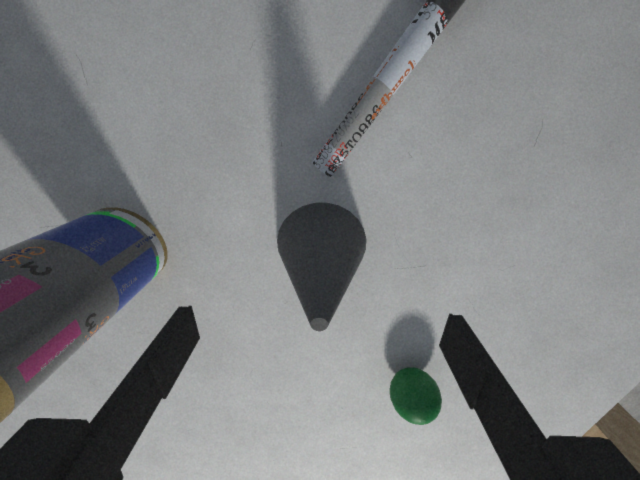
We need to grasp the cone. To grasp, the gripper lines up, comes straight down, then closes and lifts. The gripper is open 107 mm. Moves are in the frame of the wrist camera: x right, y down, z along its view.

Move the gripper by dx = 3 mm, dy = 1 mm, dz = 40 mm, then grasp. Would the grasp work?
Yes.
